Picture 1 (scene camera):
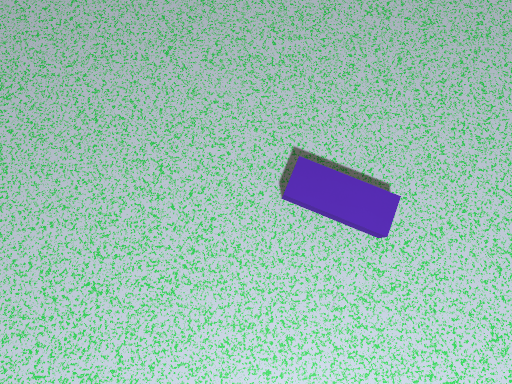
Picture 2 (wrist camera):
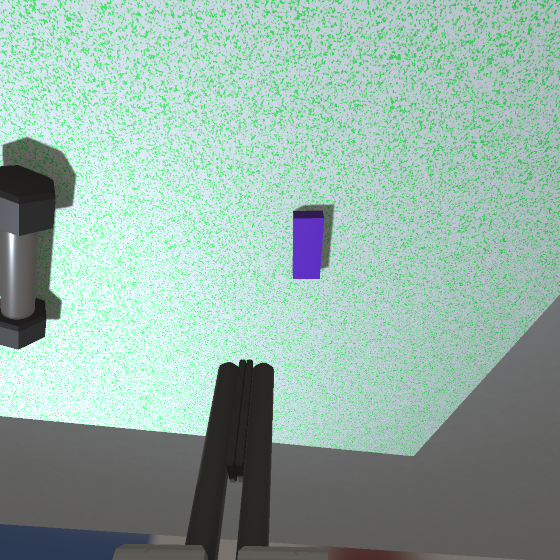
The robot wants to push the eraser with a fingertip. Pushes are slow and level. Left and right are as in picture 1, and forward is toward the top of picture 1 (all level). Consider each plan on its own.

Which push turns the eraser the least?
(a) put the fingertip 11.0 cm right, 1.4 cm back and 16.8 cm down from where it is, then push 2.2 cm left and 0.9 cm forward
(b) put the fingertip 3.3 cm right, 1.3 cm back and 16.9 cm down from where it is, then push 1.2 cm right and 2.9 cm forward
(a)

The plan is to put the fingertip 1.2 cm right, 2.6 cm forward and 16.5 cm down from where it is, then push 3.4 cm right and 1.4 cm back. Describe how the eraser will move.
It slides along with almost no turn.

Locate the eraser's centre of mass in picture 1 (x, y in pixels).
[339, 197]

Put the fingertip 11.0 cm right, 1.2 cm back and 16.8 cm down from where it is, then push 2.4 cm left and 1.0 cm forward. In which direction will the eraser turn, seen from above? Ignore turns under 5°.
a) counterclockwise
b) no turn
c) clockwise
b

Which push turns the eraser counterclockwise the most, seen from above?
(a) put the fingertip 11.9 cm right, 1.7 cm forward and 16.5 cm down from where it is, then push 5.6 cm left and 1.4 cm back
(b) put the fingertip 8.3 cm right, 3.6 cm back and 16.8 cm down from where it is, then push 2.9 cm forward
(b)

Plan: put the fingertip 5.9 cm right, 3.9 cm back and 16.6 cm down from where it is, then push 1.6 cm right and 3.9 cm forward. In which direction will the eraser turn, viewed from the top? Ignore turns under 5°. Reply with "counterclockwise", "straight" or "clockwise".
counterclockwise

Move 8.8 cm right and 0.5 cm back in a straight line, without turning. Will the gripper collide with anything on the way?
No

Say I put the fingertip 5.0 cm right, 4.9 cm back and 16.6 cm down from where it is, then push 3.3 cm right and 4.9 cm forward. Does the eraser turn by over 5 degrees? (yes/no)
yes

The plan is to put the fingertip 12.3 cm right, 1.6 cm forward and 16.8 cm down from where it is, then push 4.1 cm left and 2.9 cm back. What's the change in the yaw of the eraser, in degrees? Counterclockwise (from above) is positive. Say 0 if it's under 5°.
-26

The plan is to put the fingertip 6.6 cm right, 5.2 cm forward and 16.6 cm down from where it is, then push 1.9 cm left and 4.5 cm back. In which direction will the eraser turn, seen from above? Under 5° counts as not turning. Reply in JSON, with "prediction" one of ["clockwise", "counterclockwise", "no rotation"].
{"prediction": "counterclockwise"}

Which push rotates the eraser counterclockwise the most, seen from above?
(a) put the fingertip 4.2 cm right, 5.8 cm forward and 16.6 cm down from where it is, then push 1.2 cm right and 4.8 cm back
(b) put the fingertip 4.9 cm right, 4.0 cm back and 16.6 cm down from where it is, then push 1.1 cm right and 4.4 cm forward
(a)

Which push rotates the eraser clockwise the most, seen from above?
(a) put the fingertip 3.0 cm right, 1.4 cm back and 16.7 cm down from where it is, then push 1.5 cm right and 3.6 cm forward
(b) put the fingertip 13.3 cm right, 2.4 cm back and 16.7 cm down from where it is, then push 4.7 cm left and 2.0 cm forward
(a)

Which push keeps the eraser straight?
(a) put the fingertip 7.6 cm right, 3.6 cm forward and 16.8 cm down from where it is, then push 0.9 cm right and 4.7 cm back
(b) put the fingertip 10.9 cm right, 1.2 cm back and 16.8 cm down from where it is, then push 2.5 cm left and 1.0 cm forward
(b)
